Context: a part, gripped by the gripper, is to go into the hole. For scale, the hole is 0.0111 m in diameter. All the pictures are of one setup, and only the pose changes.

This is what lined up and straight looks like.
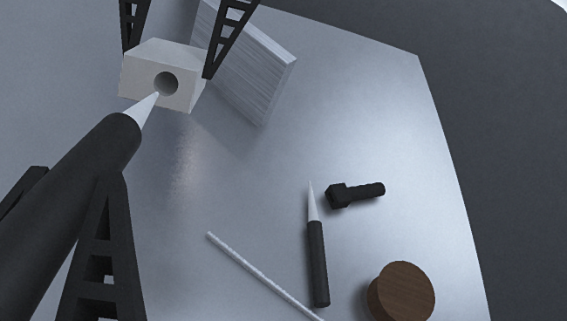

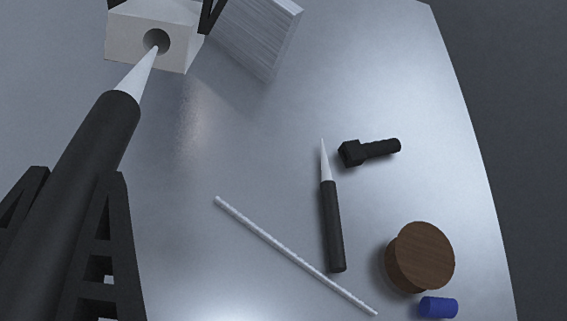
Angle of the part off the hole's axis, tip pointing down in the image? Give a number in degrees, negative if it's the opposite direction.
-7
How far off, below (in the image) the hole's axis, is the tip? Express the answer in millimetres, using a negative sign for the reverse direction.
2
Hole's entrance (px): (156, 42)
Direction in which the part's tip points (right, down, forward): [-0.03, -0.60, 0.80]

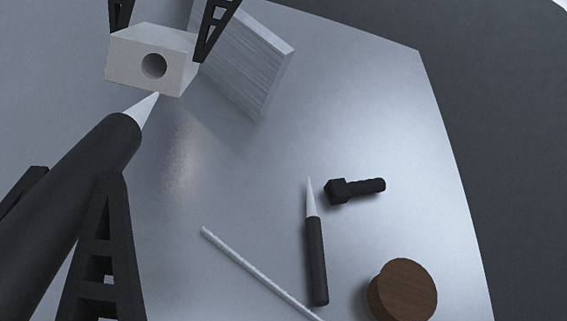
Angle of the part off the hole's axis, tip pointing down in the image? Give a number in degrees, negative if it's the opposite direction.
0
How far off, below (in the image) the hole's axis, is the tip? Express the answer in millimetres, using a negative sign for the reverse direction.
10
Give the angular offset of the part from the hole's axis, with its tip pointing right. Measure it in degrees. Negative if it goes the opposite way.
0
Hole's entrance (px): (153, 66)
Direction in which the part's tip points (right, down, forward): [-0.05, -0.39, 0.92]

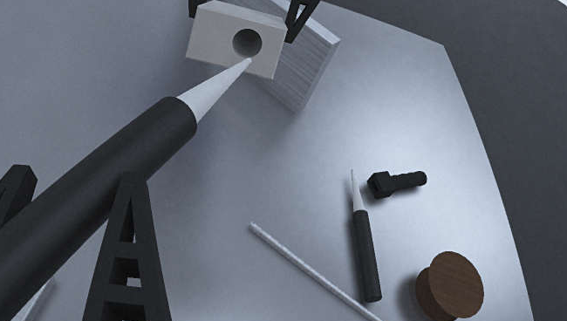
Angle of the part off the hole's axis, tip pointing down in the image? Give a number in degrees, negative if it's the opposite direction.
-10
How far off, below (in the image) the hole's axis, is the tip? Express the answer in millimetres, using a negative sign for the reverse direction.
5
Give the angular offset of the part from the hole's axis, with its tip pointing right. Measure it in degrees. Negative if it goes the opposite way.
24
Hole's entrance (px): (247, 43)
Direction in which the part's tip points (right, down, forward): [0.37, -0.52, 0.77]

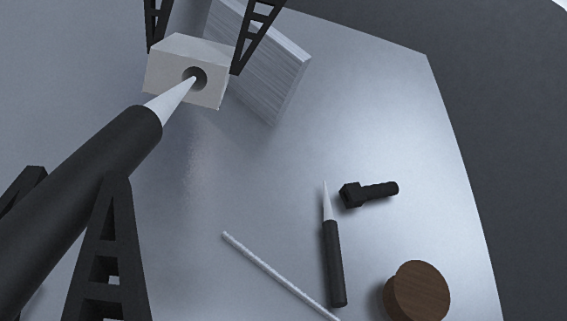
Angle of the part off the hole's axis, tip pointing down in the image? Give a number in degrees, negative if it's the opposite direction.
-4
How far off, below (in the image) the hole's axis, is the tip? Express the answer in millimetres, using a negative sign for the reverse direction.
-4
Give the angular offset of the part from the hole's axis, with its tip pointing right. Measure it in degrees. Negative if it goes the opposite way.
11
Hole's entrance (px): (194, 79)
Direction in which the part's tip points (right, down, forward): [0.14, -0.46, 0.88]
